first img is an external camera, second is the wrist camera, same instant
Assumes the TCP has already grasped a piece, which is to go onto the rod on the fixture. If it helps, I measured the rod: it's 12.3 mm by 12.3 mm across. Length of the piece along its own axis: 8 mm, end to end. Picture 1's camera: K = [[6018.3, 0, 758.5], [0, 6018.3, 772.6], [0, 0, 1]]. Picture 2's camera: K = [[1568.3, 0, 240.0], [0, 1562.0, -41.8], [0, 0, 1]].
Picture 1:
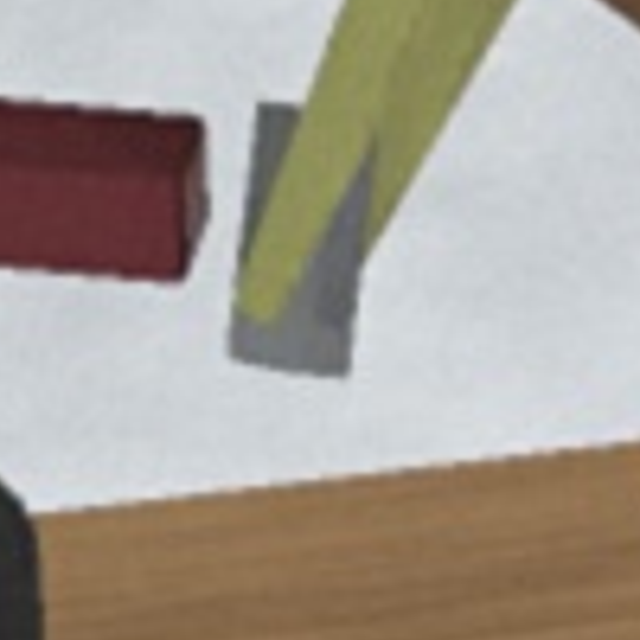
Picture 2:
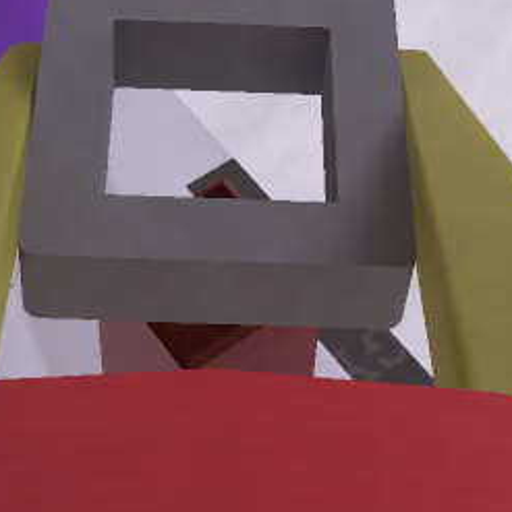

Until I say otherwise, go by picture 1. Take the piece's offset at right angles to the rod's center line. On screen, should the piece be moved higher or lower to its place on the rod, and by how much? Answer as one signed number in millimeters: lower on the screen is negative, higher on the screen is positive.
+3 mm

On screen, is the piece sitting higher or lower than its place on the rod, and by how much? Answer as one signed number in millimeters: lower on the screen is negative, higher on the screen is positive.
-3 mm

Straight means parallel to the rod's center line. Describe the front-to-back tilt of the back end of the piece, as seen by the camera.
Leaning toward the camera

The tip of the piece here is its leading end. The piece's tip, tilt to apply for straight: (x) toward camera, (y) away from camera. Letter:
x

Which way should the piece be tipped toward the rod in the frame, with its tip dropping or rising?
dropping

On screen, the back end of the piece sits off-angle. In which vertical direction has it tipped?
Down

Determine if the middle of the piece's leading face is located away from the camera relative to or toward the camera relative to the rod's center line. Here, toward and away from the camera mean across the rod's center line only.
Toward
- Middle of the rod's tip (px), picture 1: (197, 200)
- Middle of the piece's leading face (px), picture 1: (266, 238)
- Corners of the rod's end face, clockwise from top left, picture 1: (206, 125), (210, 216), (188, 275), (184, 183)
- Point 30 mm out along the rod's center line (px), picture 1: (496, 227)
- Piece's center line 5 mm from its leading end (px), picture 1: (315, 244)
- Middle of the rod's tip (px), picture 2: (207, 266)
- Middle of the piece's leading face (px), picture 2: (216, 173)
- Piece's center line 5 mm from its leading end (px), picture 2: (219, 129)
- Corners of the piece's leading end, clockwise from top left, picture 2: (55, 37), (381, 49), (403, 332), (20, 319)
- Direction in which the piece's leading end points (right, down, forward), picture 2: [-0.05, 0.71, 0.70]
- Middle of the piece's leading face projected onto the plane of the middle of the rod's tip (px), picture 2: (215, 230)
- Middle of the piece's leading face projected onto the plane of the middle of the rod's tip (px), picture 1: (194, 231)
